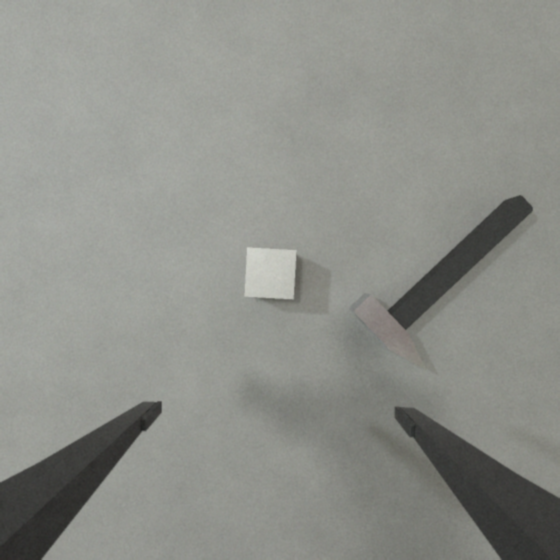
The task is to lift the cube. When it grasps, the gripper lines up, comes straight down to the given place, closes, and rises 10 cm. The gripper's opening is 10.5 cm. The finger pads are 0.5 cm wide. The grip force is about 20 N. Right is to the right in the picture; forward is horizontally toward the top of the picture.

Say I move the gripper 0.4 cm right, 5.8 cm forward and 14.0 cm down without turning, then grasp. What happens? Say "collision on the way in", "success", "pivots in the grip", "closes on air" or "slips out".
success
